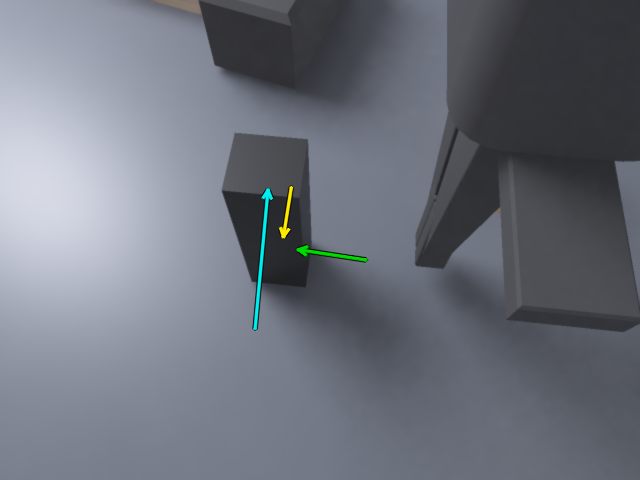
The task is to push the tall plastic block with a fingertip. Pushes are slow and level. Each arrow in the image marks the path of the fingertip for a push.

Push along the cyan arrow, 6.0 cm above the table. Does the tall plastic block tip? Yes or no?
Yes
